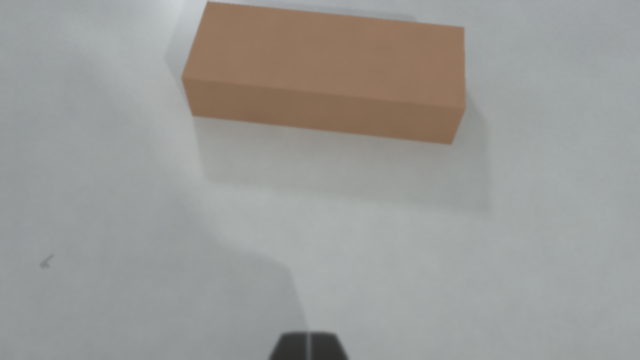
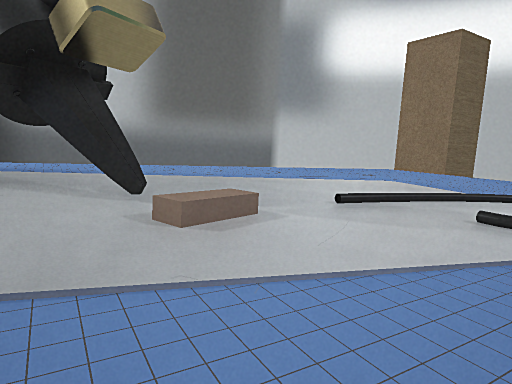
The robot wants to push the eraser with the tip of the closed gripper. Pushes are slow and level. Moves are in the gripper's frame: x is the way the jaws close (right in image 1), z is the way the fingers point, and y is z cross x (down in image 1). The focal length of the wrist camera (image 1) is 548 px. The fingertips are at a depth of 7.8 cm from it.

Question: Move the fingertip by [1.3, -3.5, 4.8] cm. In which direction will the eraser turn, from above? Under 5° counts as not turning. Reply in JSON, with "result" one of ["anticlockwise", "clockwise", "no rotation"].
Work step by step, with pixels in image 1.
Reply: The push goes from [308, 349] to [375, 46].
In image 1, it goes mostly up.
The center of mass is at [327, 71].
The push's line passes right of the center of mass.
Pushing up, right of the center of mass, turns it counterclockwise.
Answer: {"result": "anticlockwise"}

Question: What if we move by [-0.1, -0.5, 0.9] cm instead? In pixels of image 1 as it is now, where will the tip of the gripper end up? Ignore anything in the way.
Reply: [302, 285]
